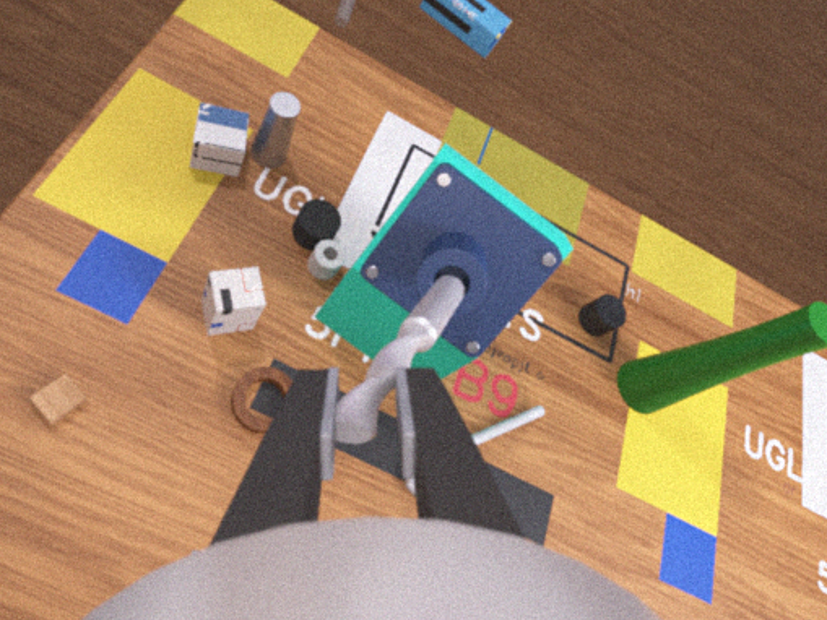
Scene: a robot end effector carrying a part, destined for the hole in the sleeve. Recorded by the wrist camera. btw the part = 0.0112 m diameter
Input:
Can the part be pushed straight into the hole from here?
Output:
Not yet. Tilt the part's back end 9 degrees right, pivoting on its leading end. Then push it straight in.

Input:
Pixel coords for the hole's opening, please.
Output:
[451, 283]

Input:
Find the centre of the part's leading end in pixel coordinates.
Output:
[449, 289]

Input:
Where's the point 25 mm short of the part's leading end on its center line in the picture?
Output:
[433, 311]

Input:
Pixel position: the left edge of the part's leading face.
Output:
[437, 286]

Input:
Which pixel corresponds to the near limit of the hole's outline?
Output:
[453, 266]

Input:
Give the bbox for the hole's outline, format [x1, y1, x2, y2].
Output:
[432, 266, 469, 300]

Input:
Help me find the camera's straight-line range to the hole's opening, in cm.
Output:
24.5 cm

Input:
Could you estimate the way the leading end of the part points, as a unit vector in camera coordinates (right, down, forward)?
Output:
[0.30, -0.26, 0.92]

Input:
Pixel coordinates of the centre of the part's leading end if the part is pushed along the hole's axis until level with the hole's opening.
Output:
[450, 281]
